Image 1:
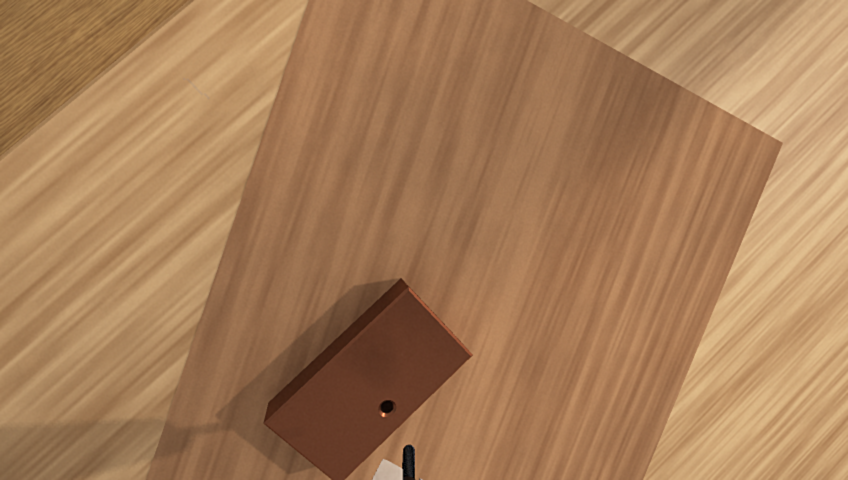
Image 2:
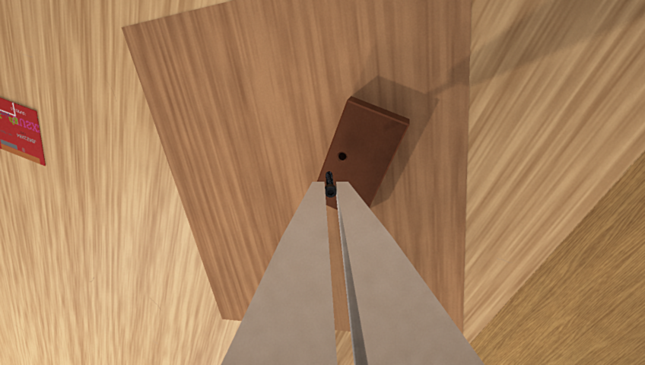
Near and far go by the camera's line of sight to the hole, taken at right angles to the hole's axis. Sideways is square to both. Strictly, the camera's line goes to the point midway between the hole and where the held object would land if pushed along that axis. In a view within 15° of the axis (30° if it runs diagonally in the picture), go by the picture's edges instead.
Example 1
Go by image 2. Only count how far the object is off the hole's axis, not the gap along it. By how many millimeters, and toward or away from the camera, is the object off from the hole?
3 mm away from the camera.
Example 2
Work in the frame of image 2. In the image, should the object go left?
No
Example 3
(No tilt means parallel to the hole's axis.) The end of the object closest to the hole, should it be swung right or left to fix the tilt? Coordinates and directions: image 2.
It should be swung right.
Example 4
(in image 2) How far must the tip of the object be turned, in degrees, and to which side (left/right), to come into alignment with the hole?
13 degrees, right
